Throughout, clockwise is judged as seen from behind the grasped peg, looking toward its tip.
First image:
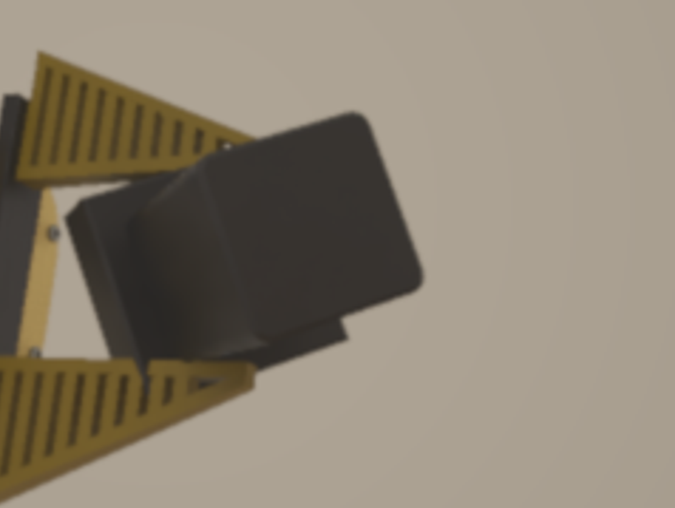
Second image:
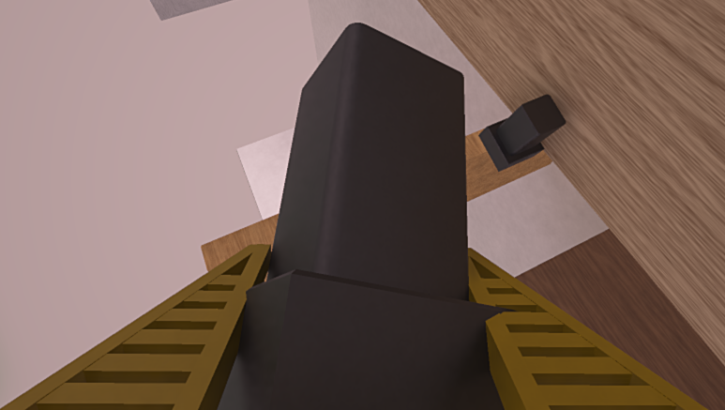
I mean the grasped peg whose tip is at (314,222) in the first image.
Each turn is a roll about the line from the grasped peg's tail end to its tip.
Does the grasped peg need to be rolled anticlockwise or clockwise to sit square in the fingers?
Anticlockwise
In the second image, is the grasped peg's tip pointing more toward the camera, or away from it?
Away
